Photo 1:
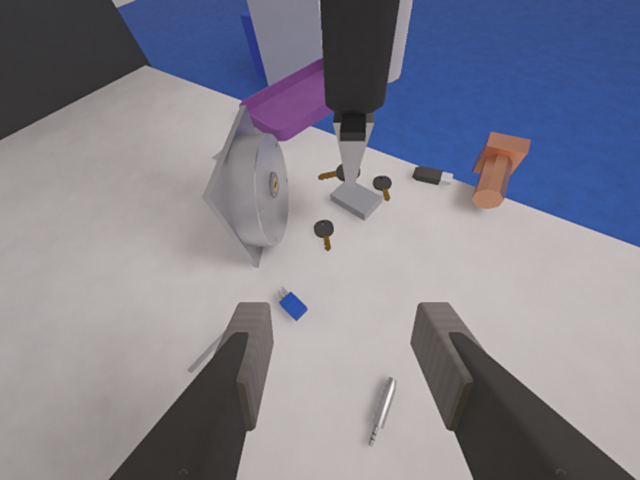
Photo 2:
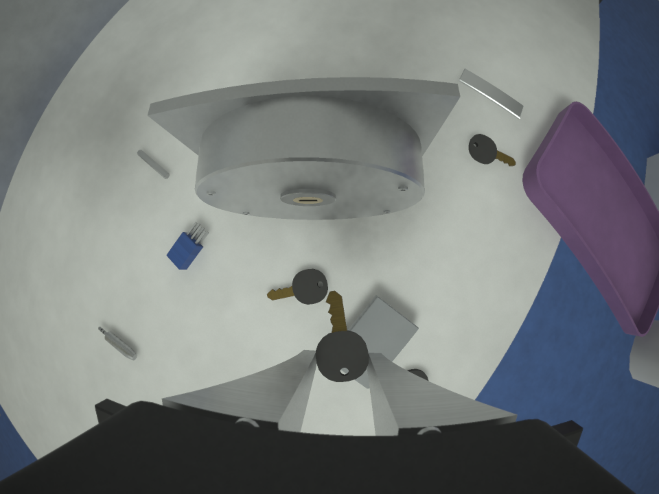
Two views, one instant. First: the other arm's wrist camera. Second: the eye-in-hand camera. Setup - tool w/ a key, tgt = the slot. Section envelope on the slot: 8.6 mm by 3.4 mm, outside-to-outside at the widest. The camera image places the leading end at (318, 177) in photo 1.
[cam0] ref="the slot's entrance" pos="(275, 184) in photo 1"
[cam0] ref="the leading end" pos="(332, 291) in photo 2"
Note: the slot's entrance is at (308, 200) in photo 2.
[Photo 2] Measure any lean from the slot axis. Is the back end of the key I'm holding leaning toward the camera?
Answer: Yes.
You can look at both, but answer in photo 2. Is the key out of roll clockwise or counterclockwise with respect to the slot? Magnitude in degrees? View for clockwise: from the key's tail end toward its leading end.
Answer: Can't tell exactly from this view: somewhere between 5 degrees clockwise and 23 degrees counterclockwise. A closer look or another angle would help.
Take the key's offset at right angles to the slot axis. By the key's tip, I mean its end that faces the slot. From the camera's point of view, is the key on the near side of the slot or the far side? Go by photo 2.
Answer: The far side.
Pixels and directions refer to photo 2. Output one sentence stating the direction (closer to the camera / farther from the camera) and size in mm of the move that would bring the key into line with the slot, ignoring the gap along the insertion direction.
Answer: Move it 2 mm closer to the camera.
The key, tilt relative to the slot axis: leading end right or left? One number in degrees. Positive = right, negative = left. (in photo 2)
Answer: -8
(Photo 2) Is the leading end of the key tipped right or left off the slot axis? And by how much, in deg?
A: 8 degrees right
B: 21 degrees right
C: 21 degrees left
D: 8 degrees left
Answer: D
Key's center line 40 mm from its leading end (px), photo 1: (357, 169)
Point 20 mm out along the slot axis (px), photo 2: (307, 243)
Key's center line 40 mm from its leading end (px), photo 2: (345, 375)
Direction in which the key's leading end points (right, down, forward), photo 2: [-0.15, -0.97, 0.19]
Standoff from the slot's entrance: 0.042 m
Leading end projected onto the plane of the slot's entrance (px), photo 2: (332, 201)
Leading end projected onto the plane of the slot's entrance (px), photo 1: (277, 178)
